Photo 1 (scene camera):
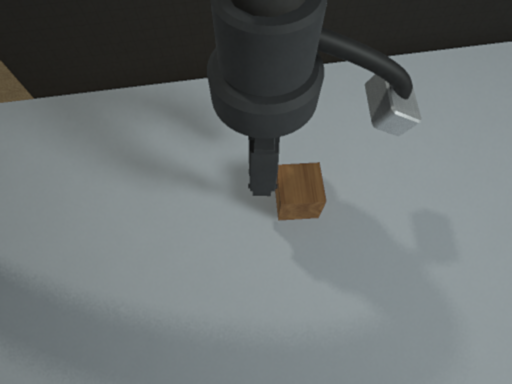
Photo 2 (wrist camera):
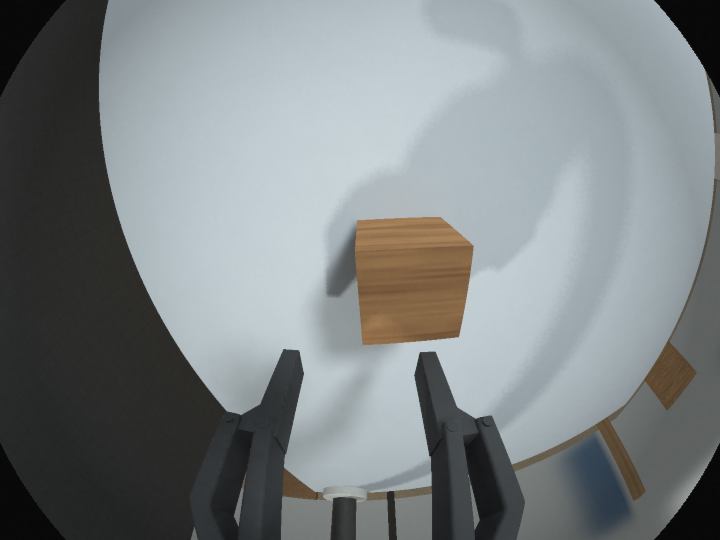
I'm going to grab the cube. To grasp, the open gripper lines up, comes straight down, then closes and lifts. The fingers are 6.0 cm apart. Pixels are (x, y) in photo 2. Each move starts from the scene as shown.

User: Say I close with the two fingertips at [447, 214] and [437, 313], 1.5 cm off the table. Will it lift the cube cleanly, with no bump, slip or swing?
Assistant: Yes.

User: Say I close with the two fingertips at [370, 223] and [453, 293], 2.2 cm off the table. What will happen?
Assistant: A finger hits the cube on the way in.

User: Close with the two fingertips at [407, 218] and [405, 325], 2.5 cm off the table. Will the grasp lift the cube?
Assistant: Yes.
